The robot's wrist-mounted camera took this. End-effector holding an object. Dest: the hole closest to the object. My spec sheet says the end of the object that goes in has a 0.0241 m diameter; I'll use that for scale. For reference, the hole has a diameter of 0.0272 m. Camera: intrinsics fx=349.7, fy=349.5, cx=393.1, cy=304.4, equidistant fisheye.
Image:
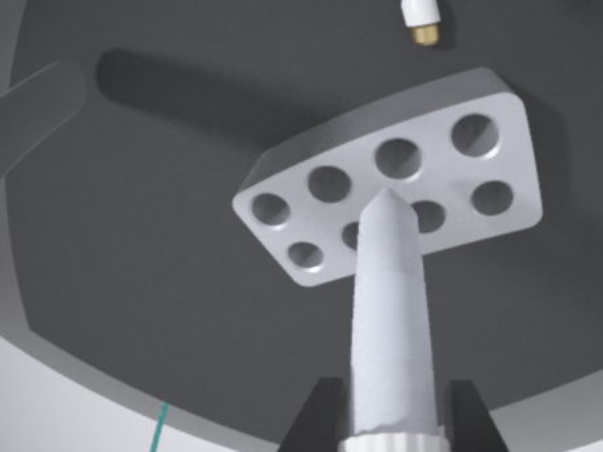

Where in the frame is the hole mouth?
[398, 161]
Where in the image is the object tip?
[388, 192]
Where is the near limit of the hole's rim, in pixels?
[399, 140]
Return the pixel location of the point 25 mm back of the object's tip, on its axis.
[388, 227]
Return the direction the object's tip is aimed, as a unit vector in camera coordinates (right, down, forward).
[-0.02, -0.80, 0.60]
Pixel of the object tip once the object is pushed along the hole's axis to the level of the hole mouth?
[390, 151]
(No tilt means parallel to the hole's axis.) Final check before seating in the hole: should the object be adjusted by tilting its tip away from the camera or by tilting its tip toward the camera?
It should be adjusted by tilting its tip 2° away from the camera.
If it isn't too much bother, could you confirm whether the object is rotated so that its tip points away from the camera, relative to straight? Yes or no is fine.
No
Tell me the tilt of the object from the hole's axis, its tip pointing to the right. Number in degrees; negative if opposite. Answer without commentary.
-2
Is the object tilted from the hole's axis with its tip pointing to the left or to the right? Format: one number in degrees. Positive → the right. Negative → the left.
-2
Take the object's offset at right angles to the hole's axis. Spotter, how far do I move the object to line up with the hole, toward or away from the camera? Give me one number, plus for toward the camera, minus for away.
-6.0 mm
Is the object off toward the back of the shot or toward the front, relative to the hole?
Toward the front
